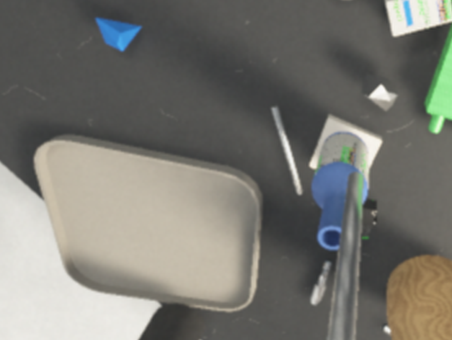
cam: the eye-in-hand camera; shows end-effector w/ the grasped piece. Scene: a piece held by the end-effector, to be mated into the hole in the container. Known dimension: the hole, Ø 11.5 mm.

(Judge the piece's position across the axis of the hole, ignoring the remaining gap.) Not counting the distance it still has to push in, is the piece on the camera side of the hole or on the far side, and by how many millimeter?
On the camera side, 50.0 mm.
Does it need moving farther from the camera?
Yes.
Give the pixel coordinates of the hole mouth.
(332, 238)
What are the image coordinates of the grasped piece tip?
(355, 179)
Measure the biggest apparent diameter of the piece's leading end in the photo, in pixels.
16 px
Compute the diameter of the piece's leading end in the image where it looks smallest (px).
14 px
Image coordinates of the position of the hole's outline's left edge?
(321, 236)
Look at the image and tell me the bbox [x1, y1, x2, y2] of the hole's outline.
[321, 229, 343, 246]
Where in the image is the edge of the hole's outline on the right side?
(343, 239)
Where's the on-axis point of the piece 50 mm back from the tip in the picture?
(348, 255)
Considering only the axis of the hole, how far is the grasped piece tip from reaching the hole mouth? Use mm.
23.9 mm
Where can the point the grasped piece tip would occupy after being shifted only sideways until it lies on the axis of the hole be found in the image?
(327, 267)
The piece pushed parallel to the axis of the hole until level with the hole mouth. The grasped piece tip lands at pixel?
(358, 154)
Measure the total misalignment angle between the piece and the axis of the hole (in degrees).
0°
